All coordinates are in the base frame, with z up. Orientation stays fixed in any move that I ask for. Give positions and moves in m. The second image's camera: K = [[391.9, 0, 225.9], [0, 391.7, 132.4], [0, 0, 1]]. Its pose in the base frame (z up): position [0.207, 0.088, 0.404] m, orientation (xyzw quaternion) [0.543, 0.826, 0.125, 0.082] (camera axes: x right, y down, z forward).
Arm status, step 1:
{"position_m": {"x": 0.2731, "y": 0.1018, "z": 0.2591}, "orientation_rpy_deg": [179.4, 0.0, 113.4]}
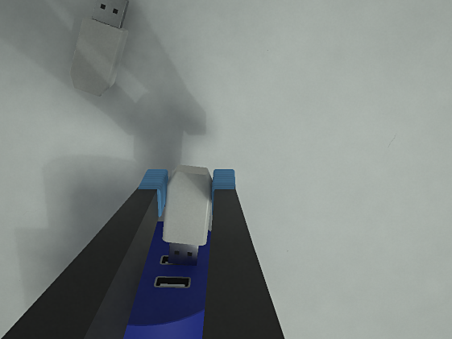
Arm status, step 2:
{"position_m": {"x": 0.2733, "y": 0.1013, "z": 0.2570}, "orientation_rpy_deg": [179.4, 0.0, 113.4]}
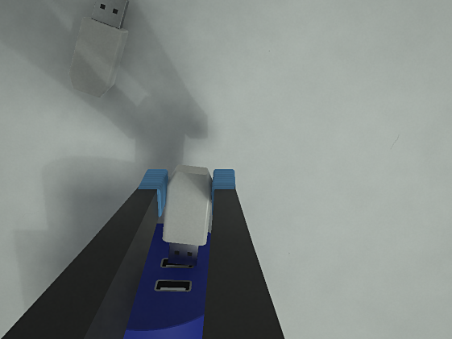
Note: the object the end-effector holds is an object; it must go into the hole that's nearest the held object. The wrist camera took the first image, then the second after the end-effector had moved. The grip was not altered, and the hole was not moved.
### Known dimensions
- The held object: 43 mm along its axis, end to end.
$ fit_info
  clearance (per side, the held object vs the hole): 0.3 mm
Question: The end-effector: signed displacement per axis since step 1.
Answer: {"x": 0.0002, "y": -0.0005, "z": -0.0021}
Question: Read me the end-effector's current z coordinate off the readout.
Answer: 0.2570
